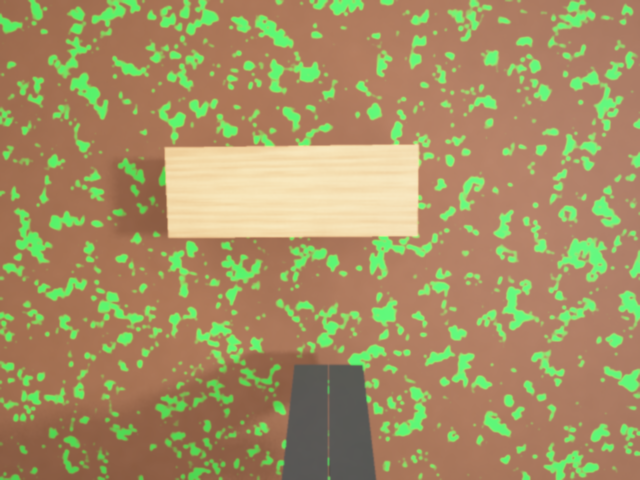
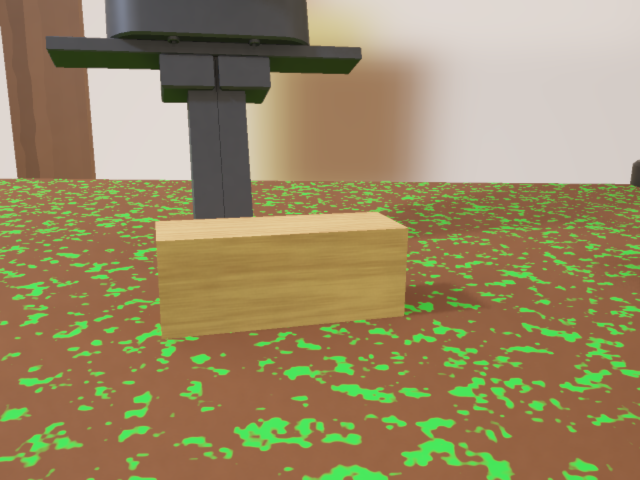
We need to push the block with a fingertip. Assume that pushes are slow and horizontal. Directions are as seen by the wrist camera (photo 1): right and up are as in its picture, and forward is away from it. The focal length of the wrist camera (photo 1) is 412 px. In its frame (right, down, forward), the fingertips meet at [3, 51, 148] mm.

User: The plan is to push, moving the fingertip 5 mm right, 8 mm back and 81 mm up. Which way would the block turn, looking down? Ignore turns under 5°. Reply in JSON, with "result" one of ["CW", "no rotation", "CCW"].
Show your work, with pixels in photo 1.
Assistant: The push goes from [328, 381] to [343, 153].
In photo 1, it goes mostly up.
The center of mass is at [295, 193].
The push's line passes right of the center of mass.
Pushing up, right of the center of mass, turns it counterclockwise.
Answer: {"result": "CCW"}

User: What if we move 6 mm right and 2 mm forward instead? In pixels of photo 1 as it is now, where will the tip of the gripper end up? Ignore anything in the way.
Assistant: [344, 379]

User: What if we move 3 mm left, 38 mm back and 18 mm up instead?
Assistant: [320, 363]

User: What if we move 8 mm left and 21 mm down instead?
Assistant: [306, 441]

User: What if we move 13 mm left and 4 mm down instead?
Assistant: [293, 392]
